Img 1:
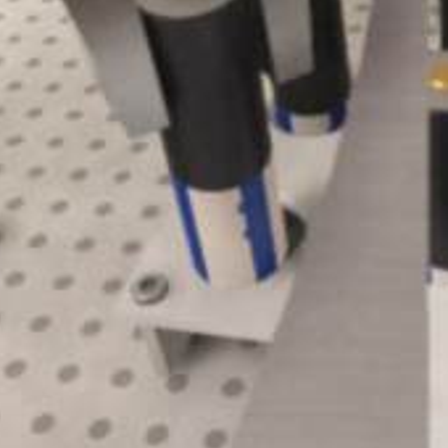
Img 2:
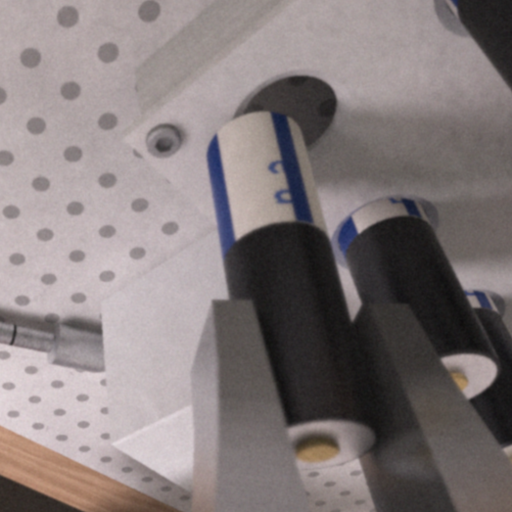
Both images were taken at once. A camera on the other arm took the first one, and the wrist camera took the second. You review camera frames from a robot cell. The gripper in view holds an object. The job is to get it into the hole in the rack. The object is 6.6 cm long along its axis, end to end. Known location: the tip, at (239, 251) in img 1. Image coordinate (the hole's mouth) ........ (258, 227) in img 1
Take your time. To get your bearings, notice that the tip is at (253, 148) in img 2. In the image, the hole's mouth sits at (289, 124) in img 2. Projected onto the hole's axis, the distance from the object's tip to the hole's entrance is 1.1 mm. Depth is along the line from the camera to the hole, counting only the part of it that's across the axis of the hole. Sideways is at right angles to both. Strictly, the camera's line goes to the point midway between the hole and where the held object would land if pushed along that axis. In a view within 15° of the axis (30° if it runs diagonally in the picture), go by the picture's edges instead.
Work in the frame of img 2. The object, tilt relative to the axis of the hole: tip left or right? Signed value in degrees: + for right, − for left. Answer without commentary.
4
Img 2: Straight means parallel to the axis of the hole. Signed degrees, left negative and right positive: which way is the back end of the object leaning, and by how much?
-4°
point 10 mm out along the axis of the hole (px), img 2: (301, 155)
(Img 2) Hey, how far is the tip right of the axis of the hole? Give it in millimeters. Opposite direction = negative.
-8
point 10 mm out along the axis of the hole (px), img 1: (251, 191)
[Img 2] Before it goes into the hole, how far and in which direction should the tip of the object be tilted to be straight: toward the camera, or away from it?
6° away from the camera
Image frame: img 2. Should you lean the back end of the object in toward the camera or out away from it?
toward
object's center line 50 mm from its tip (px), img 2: (298, 362)
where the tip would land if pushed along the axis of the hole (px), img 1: (240, 255)
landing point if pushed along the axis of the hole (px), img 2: (252, 145)
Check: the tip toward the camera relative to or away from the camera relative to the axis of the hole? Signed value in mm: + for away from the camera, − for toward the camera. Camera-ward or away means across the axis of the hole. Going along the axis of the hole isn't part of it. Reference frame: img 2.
1
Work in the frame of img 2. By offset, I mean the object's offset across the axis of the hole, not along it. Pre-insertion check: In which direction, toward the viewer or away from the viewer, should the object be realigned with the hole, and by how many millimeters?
Toward the viewer, 1 mm
